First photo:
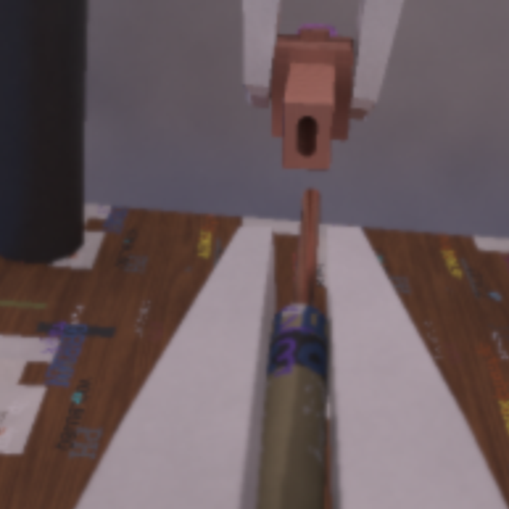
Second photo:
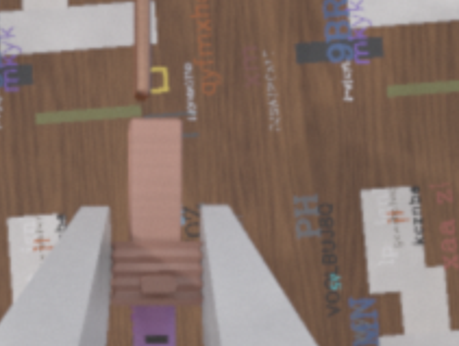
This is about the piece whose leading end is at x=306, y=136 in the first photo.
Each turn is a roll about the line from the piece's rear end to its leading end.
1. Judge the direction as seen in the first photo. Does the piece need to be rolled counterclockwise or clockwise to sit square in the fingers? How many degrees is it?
5 degrees clockwise
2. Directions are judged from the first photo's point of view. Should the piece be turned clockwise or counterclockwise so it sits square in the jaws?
clockwise
